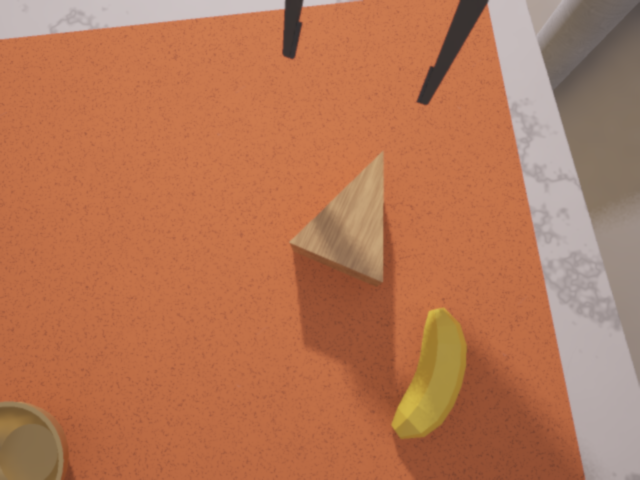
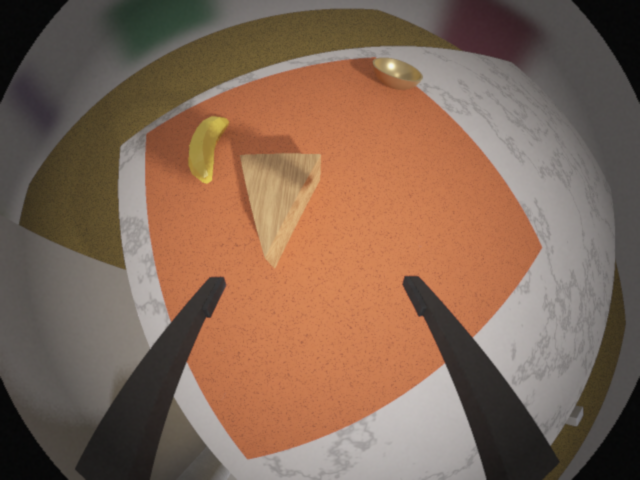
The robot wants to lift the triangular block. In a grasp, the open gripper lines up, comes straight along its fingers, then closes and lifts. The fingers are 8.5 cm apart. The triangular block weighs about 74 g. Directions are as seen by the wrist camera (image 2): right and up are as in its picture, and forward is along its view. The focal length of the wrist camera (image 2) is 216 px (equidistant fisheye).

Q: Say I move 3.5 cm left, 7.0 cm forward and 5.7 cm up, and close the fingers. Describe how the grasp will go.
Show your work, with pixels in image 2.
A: Open fingertips: (224, 194) and (326, 191)
Their height above the table: 3.1 cm
Way in: clear.
The fingers overlap it by 1.4 cm from their tips.
Width at the pads: 4.4 cm
Once gripped, the pads press on it about 20° from head-on.
Weight: about 74 g
Center of mass: (277, 194)
The pads can hold that.
Answer: It's held firmly, and lifts cleanly.

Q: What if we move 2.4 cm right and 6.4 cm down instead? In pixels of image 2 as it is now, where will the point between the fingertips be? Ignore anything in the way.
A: (358, 391)

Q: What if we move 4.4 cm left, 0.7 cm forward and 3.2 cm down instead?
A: (234, 334)

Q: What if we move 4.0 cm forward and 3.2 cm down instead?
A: (316, 317)

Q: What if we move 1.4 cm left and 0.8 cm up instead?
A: (282, 263)

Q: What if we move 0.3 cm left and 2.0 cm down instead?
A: (309, 323)

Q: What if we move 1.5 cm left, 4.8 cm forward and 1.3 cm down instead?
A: (293, 288)

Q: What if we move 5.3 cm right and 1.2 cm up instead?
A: (423, 254)

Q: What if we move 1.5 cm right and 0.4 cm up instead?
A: (348, 273)
